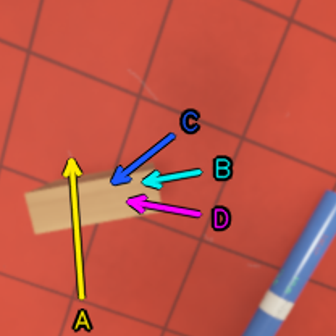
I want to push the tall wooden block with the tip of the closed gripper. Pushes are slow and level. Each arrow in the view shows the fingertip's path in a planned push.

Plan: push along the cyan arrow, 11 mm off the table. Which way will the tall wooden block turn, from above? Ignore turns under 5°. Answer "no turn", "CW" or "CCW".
no turn
